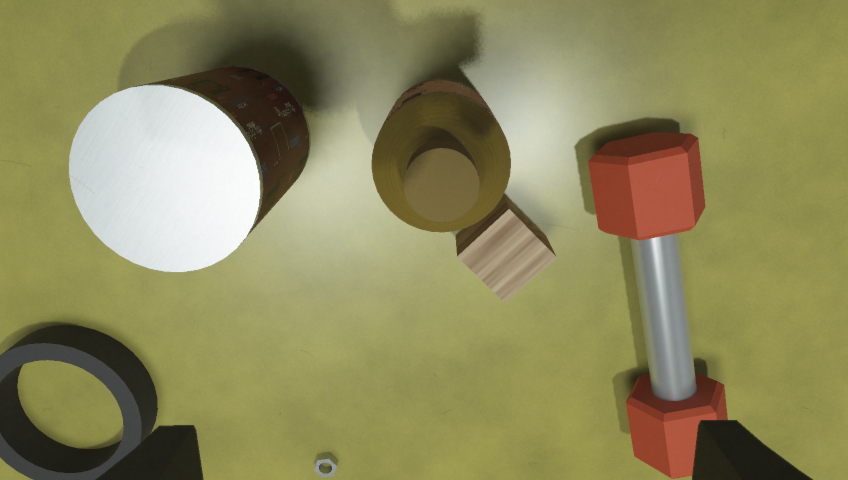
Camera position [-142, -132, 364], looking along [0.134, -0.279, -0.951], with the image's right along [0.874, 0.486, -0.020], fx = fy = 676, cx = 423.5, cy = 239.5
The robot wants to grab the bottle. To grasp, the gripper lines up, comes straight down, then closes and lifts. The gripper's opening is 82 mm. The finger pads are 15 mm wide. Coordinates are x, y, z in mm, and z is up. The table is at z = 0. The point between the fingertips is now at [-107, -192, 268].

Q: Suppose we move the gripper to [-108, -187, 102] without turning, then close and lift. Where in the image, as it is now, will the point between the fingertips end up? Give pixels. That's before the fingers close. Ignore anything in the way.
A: [442, 192]

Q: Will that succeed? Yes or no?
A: Yes

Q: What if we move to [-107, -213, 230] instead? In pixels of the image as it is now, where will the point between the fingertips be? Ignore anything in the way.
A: [397, 425]
